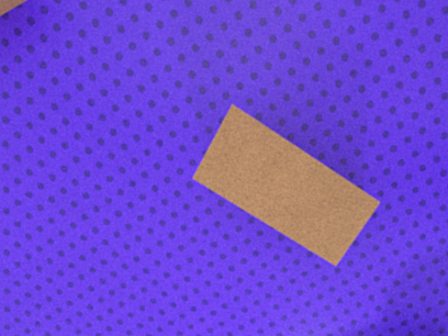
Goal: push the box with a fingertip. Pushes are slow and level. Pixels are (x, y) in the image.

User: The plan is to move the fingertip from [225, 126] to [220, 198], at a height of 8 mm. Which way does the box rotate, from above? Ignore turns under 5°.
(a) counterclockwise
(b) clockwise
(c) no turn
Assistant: a
